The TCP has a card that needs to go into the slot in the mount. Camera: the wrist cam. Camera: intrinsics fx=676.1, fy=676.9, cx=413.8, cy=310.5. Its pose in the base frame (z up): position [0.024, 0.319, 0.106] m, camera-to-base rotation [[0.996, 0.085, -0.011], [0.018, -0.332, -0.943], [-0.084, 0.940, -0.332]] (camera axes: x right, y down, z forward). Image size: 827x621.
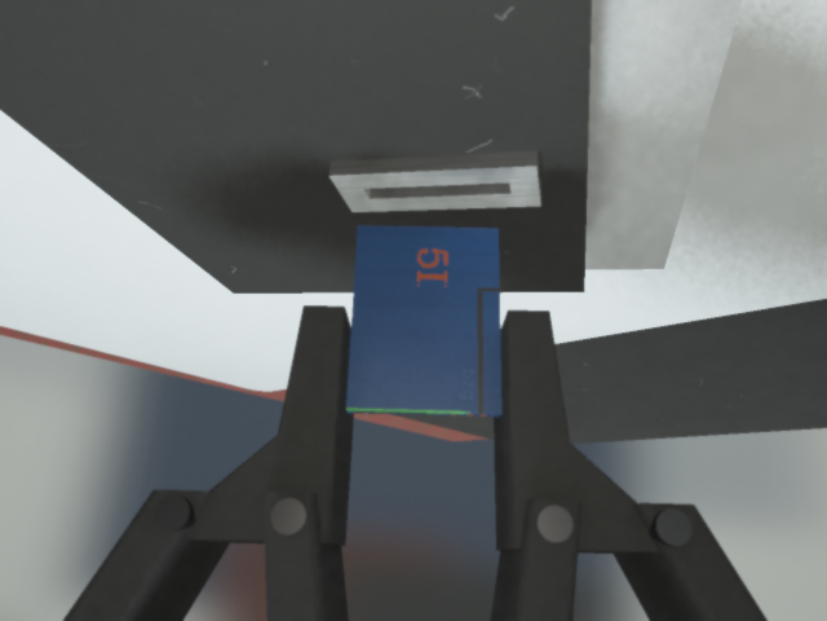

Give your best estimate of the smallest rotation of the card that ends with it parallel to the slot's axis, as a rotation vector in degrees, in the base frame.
[1, -3, 0]
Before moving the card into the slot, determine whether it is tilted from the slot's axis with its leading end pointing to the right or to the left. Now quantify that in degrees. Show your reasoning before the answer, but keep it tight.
Leading end at [427, 229]
30 mm back along its center line: [424, 401]
If it were straight, that would be at [413, 401]
The difference has a component of 10.8 px to the right
At about 6.39 px/mm, that's 10.8 / 6.39 = 1.7 mm
Its tail end leans asin(1.7 / 30) = 3° that way, so its leading end points to the left
So: Left, 3°
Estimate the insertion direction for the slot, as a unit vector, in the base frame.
[0.00, 0.00, -1.00]
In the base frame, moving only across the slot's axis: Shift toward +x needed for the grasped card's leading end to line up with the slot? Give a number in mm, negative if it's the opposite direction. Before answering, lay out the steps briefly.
Move to the right ≈ 0.9 mm, along [1.00, 0.00, 0.00]
Move away from the viewer ≈ -0.8 mm, along [0.00, -1.00, 0.00]
x: 0.9 × 1.0 + -0.8 × 0.0 = 0.9 mm
So: +0.9
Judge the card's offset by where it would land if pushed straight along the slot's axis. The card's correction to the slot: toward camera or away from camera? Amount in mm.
Toward camera, 0.8 mm.
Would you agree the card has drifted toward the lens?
No
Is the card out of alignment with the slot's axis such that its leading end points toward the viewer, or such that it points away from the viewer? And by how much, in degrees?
Away, 1°
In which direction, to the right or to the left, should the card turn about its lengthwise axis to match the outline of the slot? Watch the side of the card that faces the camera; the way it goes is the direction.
Left
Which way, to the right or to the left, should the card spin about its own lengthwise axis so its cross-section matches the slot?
Left
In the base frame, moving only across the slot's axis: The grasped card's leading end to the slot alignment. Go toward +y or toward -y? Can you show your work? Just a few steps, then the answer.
Move to the right ≈ 0.9 mm, along [1.00, 0.00, 0.00]
Move away from the viewer ≈ -0.8 mm, along [0.00, -1.00, 0.00]
y: 0.9 × 0.0 + -0.8 × -1.0 = 0.8 mm
So: +y
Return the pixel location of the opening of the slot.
[436, 191]
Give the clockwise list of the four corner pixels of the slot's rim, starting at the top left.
[363, 188], [509, 182], [511, 193], [369, 199]
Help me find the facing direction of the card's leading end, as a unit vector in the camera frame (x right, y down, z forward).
[0.03, -0.94, 0.35]
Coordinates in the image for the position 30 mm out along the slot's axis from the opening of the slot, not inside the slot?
[422, 357]
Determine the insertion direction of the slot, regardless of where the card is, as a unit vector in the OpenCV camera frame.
[0.08, -0.94, 0.33]
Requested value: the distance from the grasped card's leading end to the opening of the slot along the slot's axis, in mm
7.0 mm
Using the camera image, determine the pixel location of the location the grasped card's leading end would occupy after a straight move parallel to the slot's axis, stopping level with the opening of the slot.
[431, 193]
